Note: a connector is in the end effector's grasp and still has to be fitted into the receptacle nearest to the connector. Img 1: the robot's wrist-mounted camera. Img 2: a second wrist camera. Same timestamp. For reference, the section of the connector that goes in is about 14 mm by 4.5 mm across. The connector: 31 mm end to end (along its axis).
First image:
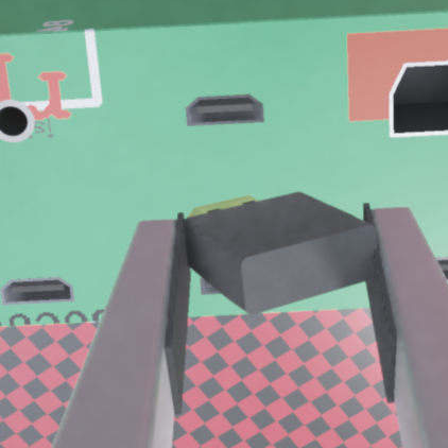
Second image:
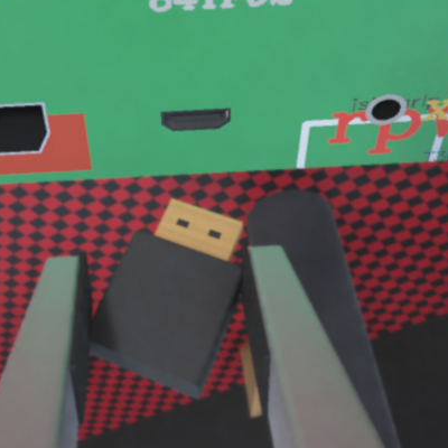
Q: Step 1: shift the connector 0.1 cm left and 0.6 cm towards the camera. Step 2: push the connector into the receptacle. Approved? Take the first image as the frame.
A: No. Swing the connector's back end 24° left and 15° away from the camera, pivoting on its leading end. Then make that move, and guide it straight in.
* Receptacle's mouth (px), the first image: (224, 109)
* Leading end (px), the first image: (222, 213)
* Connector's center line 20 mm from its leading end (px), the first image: (277, 246)
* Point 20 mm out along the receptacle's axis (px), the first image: (221, 149)
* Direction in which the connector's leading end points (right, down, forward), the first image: [-0.43, -0.06, 0.90]
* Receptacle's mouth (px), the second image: (195, 120)
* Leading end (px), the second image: (207, 215)
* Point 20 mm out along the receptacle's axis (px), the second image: (203, 186)
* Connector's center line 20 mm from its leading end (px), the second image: (165, 311)
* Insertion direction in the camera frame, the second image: [-0.03, -0.67, 0.74]
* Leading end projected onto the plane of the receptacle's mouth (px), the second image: (194, 100)
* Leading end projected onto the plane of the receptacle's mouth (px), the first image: (228, 137)

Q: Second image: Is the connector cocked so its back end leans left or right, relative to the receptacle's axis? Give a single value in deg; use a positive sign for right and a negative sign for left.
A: -27

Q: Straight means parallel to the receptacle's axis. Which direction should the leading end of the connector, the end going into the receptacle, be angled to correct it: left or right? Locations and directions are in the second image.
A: left
